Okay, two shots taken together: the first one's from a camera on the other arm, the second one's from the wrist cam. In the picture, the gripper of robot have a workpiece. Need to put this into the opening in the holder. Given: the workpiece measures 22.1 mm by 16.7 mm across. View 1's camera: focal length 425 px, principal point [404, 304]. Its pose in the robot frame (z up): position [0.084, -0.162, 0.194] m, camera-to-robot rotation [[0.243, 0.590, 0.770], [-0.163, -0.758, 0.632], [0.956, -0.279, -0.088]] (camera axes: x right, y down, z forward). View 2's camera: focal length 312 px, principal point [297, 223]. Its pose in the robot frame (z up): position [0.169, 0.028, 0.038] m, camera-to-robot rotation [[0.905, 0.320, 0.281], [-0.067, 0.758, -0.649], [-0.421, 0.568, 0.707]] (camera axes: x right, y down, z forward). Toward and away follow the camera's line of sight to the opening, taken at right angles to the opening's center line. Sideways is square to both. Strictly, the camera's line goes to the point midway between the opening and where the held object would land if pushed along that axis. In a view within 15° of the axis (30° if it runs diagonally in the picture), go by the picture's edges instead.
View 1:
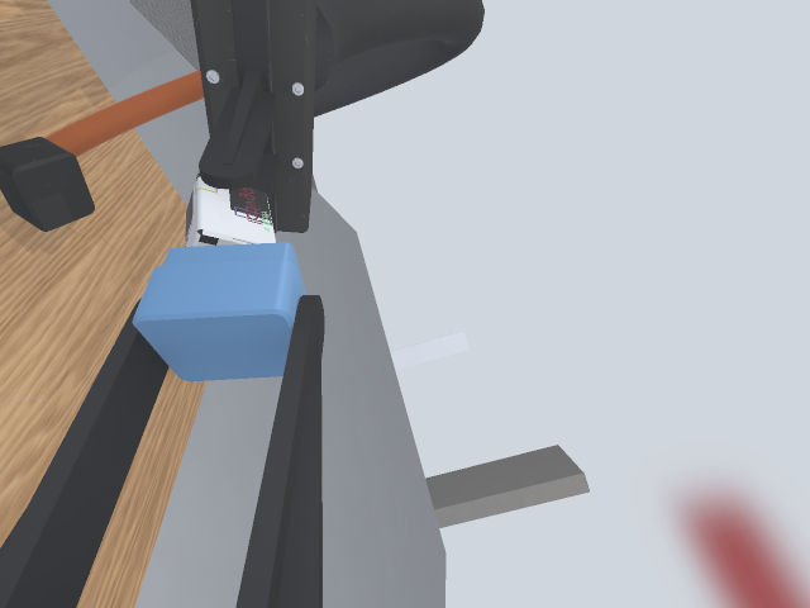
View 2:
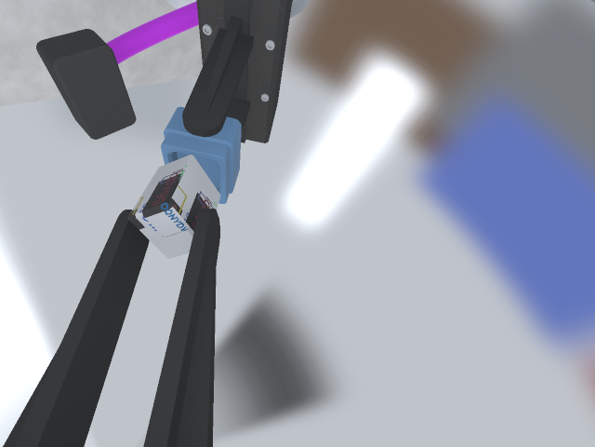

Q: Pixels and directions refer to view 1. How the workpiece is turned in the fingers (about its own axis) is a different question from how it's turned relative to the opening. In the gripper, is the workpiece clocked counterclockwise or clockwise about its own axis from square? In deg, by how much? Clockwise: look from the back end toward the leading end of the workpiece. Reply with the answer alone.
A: Counterclockwise, 21°
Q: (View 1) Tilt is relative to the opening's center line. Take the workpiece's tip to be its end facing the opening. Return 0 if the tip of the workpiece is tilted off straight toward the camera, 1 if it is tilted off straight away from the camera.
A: 0
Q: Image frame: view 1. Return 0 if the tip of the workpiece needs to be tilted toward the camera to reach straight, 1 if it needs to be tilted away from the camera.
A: 1
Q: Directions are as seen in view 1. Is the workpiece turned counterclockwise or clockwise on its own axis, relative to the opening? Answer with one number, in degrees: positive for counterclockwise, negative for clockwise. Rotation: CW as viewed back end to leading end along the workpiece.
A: 33
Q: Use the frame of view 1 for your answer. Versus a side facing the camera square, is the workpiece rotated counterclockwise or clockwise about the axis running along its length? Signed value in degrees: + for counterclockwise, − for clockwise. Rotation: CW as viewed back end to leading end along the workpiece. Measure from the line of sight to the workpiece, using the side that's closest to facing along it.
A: 19
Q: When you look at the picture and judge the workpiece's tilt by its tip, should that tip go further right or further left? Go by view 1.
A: The tip should go further left.
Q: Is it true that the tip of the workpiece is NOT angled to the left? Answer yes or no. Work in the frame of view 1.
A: yes
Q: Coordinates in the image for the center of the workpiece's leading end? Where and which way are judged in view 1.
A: [231, 262]
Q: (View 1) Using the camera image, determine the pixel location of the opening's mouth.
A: [244, 278]
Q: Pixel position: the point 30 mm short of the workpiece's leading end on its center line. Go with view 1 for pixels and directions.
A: [227, 205]
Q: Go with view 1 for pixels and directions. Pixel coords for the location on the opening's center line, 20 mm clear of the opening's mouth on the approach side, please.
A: [255, 230]
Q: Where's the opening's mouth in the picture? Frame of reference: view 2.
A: [196, 177]
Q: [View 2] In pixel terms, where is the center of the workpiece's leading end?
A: [191, 181]
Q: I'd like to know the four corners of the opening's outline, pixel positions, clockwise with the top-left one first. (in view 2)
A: [169, 152], [217, 162], [218, 199], [177, 191]
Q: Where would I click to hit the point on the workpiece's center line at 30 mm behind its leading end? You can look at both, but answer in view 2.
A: [169, 230]
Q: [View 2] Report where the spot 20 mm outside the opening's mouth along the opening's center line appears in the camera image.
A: [181, 213]
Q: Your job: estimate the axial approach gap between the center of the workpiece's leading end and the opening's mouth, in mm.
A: 7 mm
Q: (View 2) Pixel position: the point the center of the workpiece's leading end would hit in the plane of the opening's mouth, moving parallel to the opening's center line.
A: [195, 170]
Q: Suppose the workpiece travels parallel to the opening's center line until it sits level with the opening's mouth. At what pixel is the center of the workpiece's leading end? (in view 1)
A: [227, 279]
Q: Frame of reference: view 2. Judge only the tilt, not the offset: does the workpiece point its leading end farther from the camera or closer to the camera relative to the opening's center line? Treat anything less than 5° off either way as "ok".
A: Farther
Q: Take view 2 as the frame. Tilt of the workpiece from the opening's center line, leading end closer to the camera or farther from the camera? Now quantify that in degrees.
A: Farther, 15°
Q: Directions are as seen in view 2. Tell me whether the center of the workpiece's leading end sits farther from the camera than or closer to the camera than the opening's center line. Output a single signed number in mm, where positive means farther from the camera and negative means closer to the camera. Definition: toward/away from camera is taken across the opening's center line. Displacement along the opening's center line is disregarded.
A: -5
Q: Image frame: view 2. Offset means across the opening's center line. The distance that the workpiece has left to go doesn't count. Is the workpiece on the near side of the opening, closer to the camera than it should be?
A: Yes
